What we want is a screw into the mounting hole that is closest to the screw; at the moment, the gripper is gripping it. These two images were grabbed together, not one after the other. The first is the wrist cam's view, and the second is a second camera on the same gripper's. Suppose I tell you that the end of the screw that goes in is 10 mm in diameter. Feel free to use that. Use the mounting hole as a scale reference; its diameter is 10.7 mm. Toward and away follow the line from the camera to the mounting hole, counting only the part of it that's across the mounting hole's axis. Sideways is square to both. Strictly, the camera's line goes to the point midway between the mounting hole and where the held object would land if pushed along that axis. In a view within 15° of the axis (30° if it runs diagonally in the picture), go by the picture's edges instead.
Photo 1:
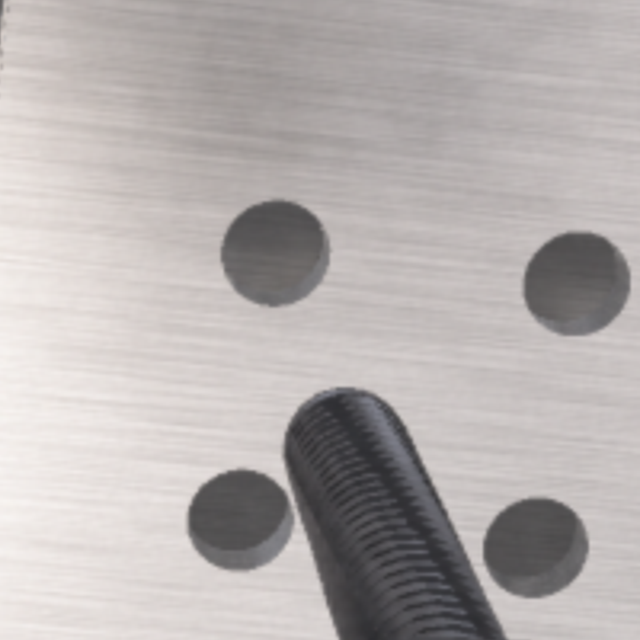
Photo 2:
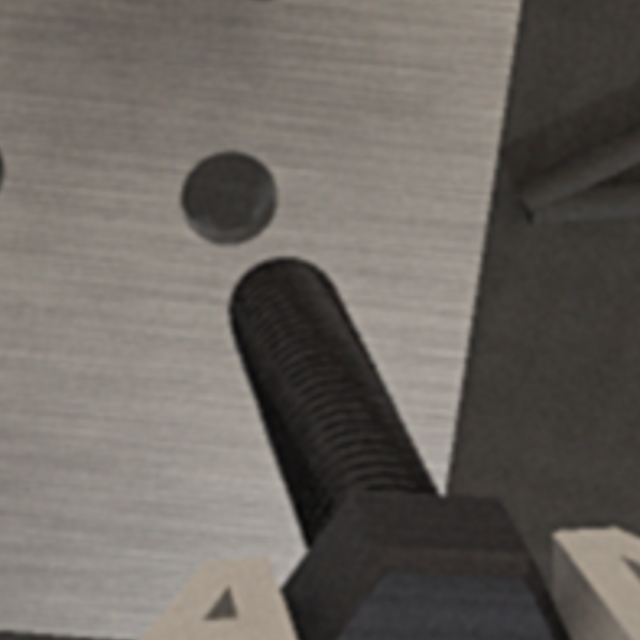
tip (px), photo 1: (344, 445)
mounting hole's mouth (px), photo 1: (275, 253)
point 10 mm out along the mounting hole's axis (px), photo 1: (289, 283)
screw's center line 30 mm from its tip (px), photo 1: (411, 616)
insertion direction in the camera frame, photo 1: [-0.04, -0.16, 0.99]
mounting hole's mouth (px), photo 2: (229, 198)
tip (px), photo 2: (282, 308)
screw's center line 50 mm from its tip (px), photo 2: (415, 620)
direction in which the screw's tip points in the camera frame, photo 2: [-0.06, -0.16, 0.99]
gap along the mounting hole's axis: 41 mm
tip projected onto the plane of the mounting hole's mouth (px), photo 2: (226, 166)
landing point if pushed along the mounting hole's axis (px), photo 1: (278, 290)

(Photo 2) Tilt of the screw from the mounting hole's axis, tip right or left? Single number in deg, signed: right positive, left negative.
-1

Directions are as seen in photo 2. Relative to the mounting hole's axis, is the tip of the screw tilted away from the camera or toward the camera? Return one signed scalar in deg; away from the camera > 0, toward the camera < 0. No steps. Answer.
0

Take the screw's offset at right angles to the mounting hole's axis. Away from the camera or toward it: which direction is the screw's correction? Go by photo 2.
Away from the camera.

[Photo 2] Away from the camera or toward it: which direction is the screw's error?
Toward the camera.
